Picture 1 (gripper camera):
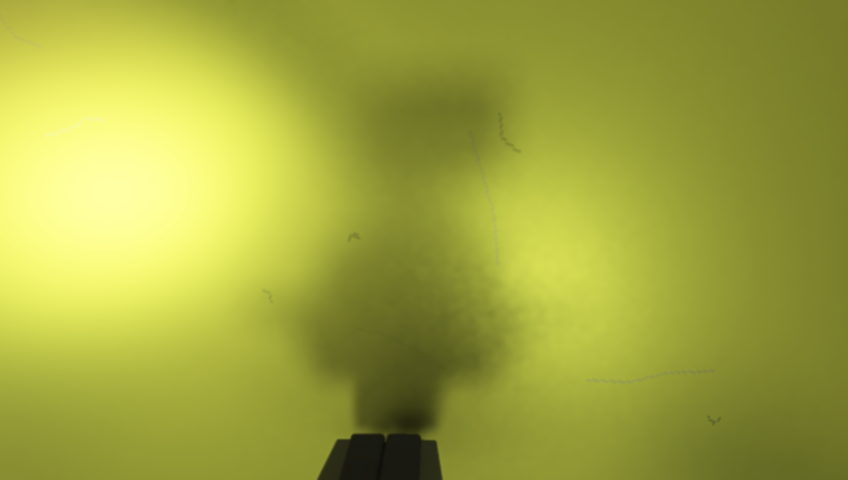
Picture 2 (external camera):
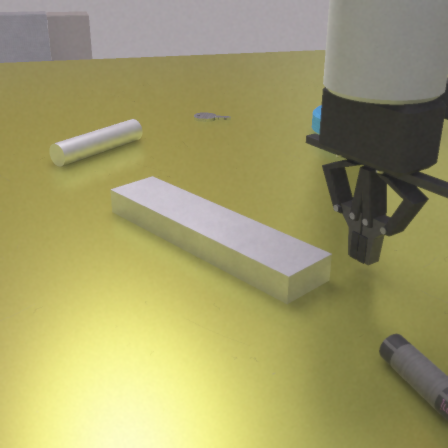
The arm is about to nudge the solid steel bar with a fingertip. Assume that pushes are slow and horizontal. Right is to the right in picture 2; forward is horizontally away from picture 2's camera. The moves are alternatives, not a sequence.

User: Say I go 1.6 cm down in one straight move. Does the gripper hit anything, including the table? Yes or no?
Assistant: Yes

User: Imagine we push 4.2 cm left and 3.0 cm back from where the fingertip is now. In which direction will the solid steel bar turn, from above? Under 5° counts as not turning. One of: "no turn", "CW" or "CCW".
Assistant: CW

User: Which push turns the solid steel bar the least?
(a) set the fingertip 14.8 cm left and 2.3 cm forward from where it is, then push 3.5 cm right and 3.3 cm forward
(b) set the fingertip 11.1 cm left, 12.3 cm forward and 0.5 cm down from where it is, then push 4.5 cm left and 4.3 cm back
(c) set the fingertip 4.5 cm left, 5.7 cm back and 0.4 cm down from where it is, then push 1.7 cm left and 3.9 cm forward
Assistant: (c)

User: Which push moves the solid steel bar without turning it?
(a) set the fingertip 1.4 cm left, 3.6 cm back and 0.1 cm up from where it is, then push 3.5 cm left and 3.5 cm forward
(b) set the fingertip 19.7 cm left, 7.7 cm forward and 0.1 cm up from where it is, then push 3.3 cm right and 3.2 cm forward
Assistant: (a)

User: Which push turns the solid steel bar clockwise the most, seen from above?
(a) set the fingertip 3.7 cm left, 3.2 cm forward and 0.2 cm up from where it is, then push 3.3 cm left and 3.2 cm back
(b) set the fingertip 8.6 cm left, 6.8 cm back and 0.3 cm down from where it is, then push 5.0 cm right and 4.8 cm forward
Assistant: (a)

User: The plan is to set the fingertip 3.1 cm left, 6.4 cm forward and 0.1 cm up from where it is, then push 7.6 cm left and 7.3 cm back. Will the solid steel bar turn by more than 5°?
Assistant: Yes.

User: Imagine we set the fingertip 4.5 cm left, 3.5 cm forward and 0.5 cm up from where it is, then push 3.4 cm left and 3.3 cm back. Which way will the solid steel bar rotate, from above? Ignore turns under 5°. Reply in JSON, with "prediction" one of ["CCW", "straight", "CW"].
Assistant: {"prediction": "CW"}

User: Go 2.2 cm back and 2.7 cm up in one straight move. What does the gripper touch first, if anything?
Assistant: Nothing
